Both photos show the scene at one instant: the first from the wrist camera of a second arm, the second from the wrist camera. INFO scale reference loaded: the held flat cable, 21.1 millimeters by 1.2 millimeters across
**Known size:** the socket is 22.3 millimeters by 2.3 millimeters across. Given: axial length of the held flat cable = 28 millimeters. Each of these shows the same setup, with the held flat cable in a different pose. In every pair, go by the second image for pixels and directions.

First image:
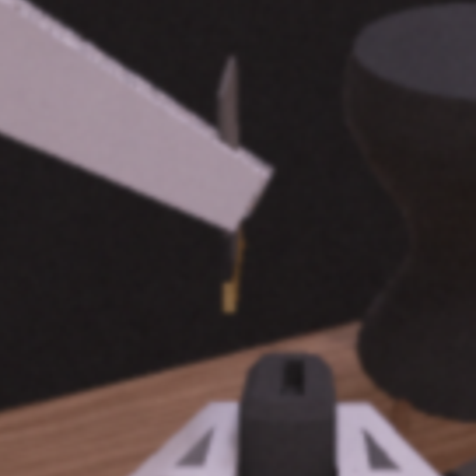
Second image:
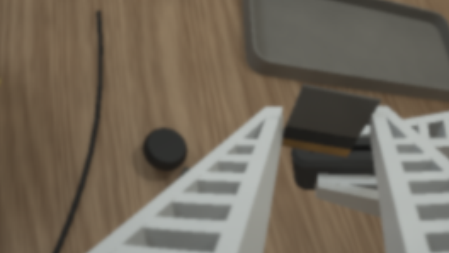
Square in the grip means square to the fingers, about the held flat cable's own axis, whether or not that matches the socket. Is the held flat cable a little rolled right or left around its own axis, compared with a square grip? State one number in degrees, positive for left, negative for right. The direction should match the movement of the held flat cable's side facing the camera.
0
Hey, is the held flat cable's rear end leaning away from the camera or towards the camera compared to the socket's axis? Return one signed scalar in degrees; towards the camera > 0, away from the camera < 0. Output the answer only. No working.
1
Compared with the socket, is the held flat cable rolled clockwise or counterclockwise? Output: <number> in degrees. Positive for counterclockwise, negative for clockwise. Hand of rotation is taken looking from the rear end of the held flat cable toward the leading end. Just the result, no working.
0
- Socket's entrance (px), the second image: [344, 148]

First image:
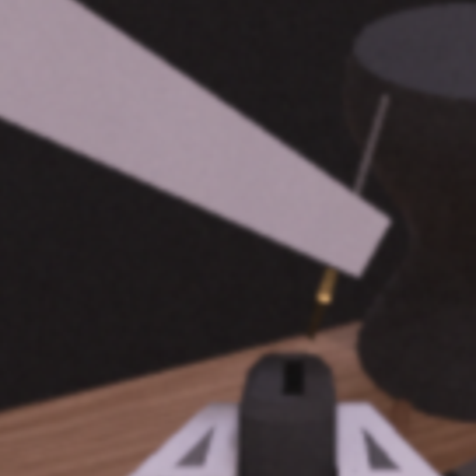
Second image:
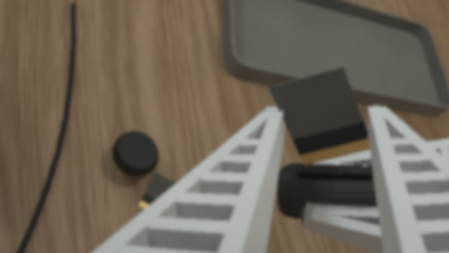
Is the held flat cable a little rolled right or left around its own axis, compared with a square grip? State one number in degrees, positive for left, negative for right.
2
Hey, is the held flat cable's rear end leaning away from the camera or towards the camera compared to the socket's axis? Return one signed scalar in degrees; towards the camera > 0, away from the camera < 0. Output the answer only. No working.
-15
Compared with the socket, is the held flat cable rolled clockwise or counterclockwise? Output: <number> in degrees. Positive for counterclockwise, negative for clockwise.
0
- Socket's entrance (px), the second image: [336, 176]
